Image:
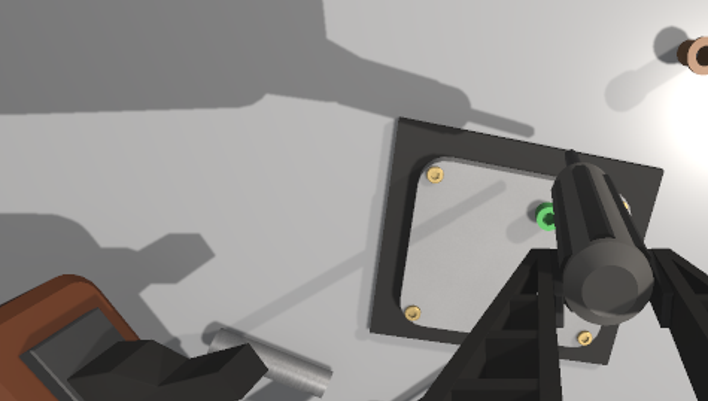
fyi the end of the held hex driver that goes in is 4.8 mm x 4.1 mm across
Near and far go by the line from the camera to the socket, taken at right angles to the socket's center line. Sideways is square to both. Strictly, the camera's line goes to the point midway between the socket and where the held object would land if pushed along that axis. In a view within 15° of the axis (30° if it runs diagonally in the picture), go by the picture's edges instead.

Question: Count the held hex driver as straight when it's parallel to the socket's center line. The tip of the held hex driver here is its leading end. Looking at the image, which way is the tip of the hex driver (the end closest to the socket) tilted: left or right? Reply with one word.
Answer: right

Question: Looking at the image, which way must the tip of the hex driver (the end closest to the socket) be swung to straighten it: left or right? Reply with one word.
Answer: left

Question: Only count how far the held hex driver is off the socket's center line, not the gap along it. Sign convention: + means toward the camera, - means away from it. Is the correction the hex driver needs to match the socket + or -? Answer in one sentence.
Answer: The correction is -.

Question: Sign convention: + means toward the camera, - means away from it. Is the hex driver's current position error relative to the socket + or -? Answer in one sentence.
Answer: The error is +.

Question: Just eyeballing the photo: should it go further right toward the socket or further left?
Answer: It should go further left.

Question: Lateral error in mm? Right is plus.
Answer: 17 mm

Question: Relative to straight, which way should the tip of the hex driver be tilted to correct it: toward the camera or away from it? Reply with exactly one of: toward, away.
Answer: toward

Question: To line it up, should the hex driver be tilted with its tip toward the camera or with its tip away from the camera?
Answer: Tilt it 4° with its tip toward the camera.

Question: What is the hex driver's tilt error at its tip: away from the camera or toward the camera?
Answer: The tip is off by 4° away from the camera.
